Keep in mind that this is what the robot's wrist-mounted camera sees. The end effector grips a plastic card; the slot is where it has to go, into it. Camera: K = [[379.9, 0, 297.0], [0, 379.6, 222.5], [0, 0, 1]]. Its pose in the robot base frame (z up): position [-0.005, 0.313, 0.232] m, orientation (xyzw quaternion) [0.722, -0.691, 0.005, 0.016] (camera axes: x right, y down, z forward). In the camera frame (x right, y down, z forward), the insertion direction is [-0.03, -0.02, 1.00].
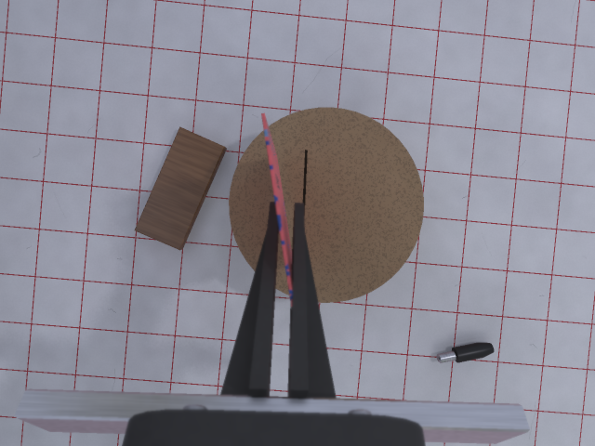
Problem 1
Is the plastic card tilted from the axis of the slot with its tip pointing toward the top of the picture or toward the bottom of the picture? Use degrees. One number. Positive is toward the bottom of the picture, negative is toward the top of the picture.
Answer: -2

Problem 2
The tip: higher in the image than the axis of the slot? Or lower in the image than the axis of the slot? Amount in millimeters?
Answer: lower, 3 mm

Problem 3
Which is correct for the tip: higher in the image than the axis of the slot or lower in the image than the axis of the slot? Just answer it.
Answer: lower

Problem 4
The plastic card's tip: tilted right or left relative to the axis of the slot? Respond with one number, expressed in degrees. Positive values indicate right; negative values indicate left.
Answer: 1

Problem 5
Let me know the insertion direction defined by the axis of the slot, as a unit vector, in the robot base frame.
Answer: [0.00, 0.00, -1.00]

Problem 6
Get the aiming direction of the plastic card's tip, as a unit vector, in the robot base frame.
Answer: [0.04, -0.01, -1.00]

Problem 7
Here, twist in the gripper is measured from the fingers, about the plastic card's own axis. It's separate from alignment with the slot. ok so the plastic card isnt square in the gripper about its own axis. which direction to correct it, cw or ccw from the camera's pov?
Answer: cw

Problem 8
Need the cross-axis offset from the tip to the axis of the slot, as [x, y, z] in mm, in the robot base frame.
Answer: [3.7, -9.3, 0.0]

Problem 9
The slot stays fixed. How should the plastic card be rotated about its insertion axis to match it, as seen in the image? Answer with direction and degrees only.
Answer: clockwise 11 degrees

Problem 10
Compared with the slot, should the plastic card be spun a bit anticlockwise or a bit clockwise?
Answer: clockwise

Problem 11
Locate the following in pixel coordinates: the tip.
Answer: (284, 211)

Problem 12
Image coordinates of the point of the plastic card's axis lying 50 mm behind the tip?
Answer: (282, 213)

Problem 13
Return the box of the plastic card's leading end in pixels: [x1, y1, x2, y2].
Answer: [275, 158, 293, 263]

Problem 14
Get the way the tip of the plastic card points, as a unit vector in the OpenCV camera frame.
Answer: [-0.02, -0.05, 1.00]

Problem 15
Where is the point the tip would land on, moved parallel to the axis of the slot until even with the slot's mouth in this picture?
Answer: (284, 211)

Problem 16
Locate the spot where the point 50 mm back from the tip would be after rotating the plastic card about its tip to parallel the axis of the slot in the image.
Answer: (283, 209)

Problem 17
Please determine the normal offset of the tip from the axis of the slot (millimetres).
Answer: 10 mm
